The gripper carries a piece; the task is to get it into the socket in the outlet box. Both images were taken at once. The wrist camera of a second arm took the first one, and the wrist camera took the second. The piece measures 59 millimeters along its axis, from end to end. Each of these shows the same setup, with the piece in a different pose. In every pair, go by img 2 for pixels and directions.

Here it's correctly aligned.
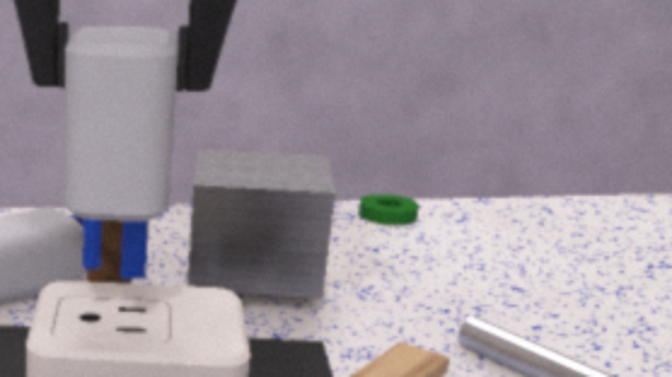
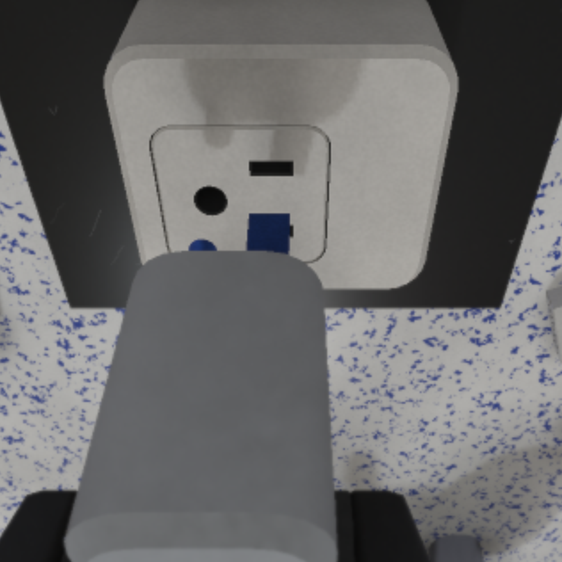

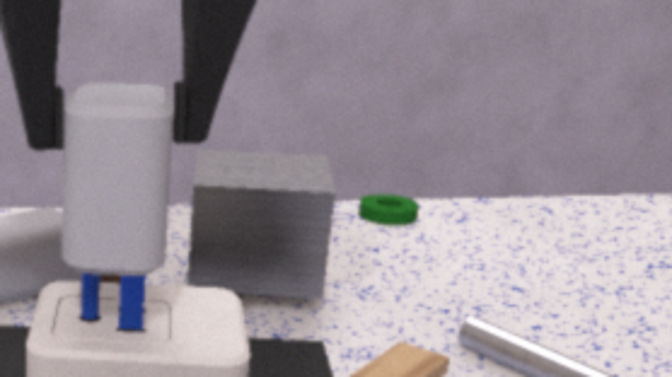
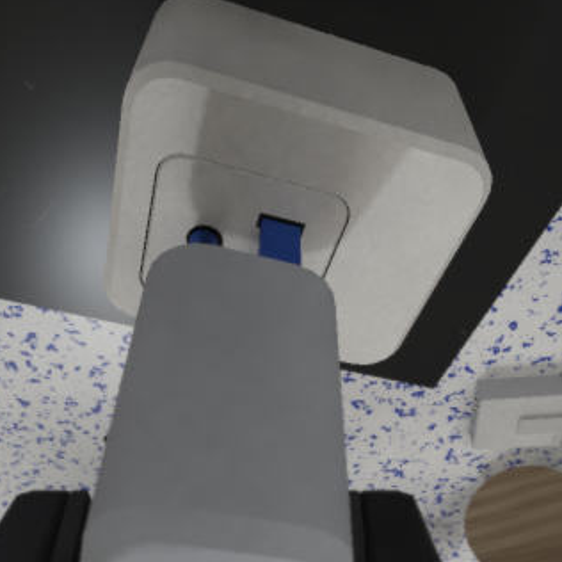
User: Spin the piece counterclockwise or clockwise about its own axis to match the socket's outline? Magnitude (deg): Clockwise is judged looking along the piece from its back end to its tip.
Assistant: 0°

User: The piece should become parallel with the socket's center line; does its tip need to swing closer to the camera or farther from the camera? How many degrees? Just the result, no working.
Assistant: 0°

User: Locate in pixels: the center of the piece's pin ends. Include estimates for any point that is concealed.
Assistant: (239, 249)

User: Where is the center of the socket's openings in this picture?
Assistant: (240, 249)

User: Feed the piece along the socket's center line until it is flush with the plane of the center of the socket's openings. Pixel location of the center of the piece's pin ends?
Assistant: (239, 248)

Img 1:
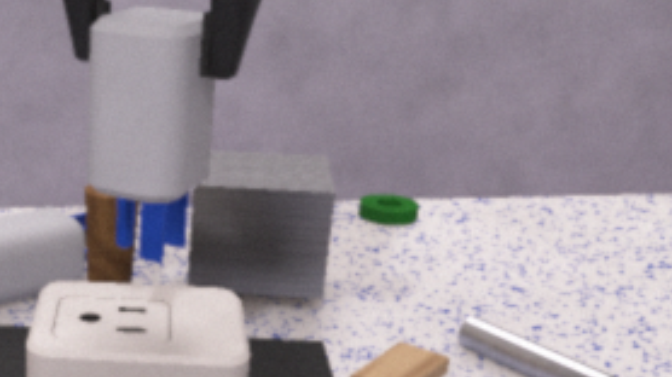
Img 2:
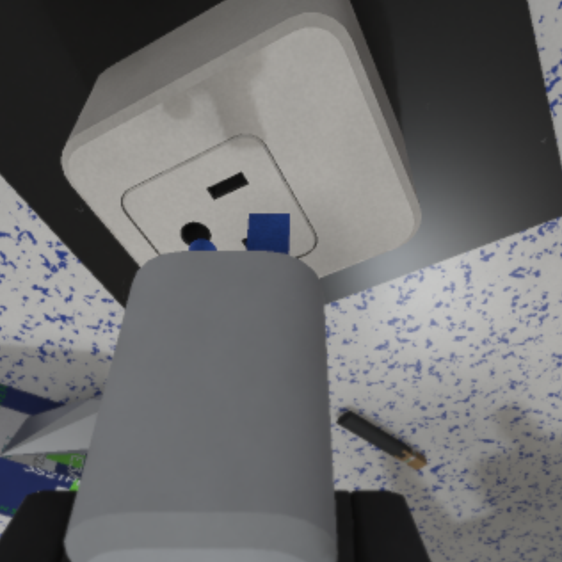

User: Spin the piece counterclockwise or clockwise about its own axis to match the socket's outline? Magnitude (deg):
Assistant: counterclockwise, 27°

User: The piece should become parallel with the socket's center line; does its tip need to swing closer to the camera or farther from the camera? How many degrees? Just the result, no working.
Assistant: 0°

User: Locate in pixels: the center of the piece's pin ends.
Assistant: (239, 249)

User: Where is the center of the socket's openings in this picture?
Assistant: (221, 223)

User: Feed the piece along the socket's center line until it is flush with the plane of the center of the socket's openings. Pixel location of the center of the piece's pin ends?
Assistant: (244, 189)
